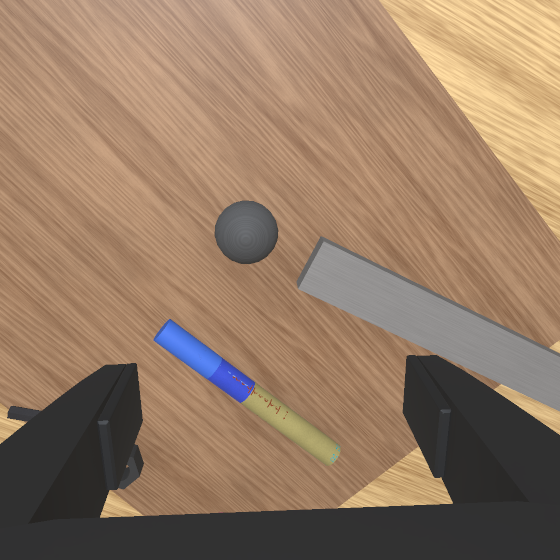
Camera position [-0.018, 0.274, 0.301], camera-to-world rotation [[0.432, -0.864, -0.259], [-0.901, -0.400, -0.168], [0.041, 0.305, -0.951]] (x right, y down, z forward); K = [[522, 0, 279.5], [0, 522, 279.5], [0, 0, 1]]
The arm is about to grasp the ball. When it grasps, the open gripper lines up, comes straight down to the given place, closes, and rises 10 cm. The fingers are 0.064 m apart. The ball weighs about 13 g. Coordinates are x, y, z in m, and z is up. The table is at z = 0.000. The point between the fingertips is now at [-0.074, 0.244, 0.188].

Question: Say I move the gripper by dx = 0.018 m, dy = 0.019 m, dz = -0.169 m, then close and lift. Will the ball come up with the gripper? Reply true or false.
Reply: false

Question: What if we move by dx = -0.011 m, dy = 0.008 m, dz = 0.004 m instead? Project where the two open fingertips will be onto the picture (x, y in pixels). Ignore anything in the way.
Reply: [85, 426] and [355, 417]

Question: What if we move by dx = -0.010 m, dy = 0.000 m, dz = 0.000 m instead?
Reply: [125, 425] and [384, 416]

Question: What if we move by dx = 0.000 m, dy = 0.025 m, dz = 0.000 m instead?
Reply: [36, 352] and [311, 344]

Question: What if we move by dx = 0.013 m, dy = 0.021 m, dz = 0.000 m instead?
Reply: [74, 311] and [354, 304]

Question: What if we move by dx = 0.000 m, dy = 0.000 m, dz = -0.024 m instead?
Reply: [158, 349] and [381, 343]

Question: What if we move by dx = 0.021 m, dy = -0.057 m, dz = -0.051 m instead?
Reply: [351, 326] and [534, 321]

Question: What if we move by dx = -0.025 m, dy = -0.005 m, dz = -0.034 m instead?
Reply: [148, 407] and [349, 401]

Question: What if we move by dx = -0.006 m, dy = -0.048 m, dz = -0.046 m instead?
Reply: [294, 387] and [478, 381]
